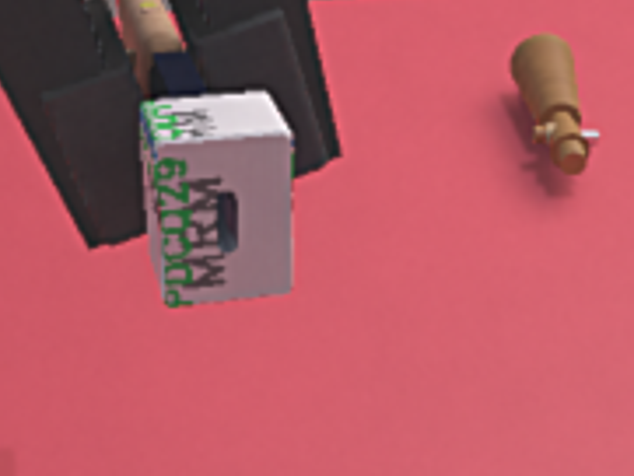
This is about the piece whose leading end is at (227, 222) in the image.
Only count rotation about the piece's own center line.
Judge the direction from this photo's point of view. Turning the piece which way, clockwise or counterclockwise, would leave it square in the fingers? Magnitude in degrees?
counterclockwise, 16.2 degrees
